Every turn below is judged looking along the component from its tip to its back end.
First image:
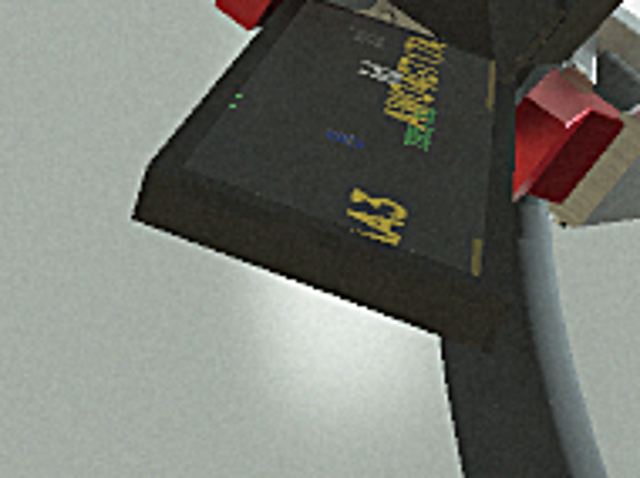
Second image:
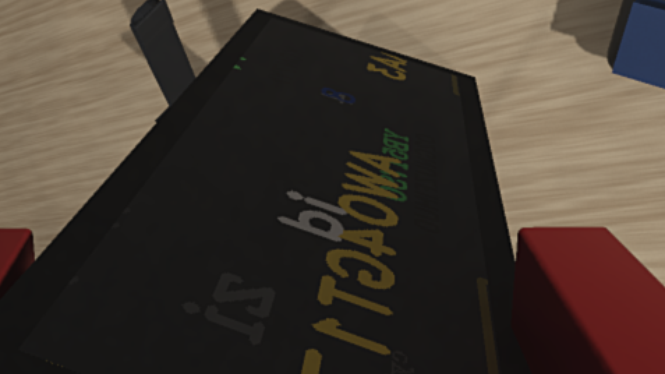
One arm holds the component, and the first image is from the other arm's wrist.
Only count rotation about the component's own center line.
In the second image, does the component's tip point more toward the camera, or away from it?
Away
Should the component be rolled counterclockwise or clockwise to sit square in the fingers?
Clockwise
